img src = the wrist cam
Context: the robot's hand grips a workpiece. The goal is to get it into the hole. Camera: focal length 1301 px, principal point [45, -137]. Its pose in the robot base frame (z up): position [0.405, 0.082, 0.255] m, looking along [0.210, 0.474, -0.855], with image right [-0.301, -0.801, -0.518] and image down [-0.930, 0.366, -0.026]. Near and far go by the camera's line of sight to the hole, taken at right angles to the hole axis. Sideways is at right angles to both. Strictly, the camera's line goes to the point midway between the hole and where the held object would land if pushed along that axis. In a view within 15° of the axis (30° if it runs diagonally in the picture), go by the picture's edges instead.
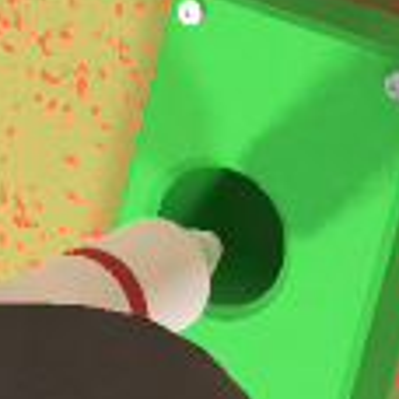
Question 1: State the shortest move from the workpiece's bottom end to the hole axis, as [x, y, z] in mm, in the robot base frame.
[0.3, 2.2, 0.0]
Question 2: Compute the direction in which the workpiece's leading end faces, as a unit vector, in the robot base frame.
[0.00, 0.00, -1.00]
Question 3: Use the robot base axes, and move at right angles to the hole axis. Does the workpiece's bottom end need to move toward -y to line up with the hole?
No
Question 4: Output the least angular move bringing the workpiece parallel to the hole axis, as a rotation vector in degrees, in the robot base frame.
[0, 0, 0]
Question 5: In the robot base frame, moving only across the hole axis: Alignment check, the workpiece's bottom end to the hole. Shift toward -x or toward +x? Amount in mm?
0 mm
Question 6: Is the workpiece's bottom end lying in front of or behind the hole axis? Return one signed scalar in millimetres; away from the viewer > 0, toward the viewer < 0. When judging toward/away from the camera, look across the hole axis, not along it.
-2
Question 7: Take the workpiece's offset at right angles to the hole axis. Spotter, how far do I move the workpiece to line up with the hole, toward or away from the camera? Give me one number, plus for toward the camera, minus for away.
-2 mm
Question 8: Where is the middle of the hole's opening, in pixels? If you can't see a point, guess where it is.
[214, 238]
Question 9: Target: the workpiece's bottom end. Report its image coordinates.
[222, 238]
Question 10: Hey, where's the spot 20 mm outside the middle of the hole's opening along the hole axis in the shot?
[166, 264]
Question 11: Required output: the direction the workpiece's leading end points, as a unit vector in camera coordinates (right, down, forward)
[0.52, 0.02, 0.85]
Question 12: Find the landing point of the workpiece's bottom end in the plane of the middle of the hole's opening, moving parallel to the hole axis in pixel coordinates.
[225, 237]
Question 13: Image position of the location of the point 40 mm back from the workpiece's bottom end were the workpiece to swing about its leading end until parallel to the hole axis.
[118, 296]
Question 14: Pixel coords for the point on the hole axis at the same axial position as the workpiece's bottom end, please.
[211, 240]
